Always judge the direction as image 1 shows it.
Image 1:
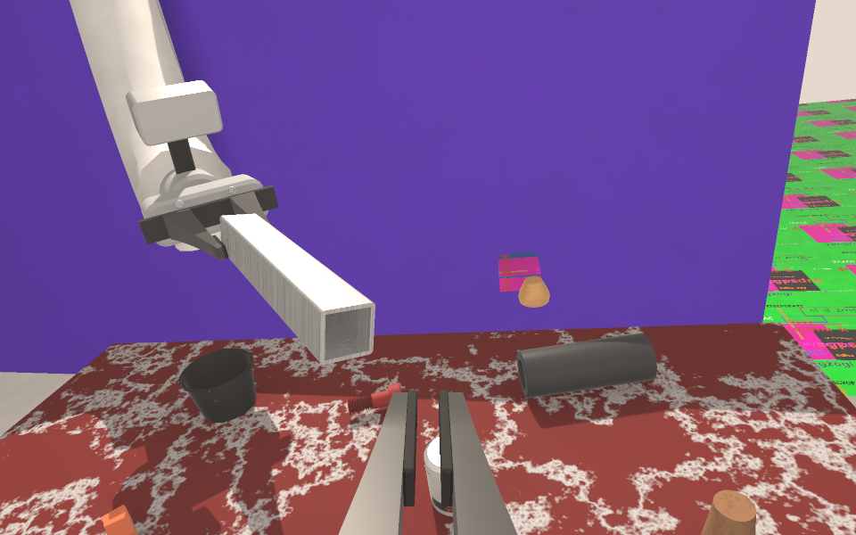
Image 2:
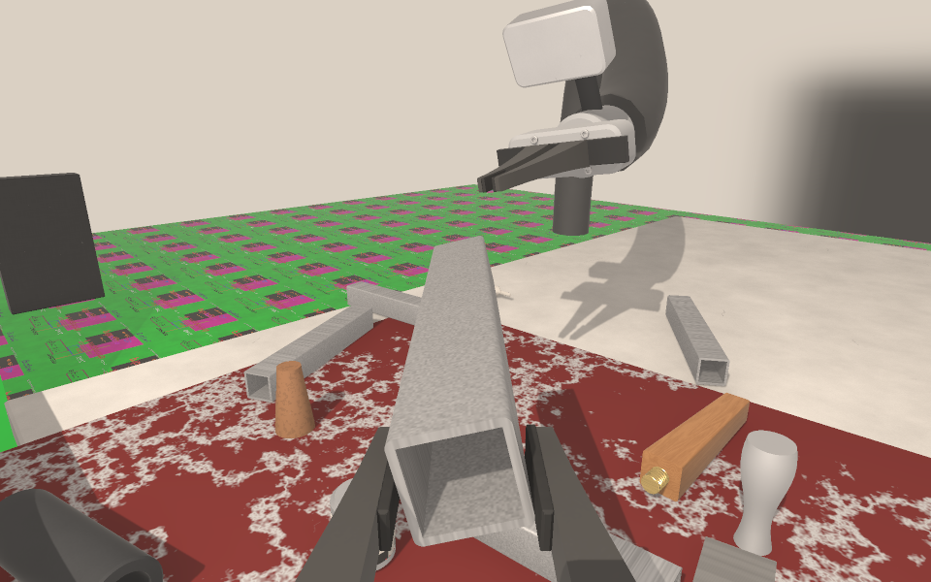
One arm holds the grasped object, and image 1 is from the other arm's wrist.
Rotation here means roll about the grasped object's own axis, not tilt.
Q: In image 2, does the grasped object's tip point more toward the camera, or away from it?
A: away

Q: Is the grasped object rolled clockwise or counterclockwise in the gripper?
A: clockwise

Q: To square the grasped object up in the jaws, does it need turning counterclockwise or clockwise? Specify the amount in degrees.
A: 13° counterclockwise
